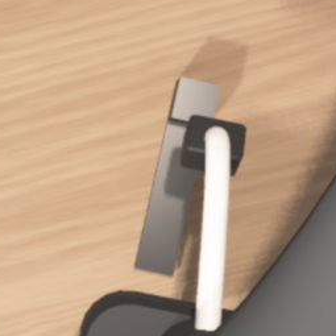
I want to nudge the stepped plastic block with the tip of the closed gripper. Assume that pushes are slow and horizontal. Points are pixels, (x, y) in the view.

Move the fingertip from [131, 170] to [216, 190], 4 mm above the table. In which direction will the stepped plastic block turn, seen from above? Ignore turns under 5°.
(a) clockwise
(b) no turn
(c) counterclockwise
c
